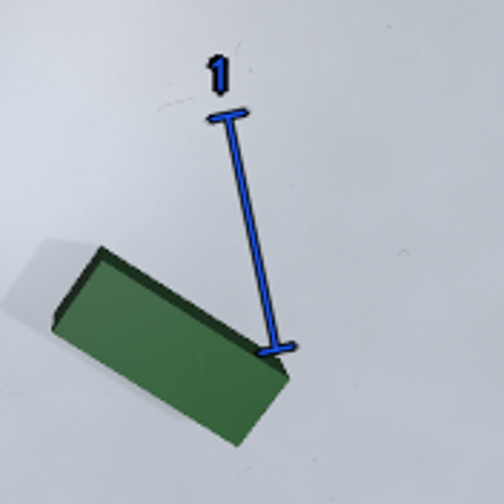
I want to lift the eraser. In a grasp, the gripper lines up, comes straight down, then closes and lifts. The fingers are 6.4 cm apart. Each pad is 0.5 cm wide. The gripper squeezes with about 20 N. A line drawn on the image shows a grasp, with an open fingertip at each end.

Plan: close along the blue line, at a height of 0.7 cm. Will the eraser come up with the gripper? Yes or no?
No
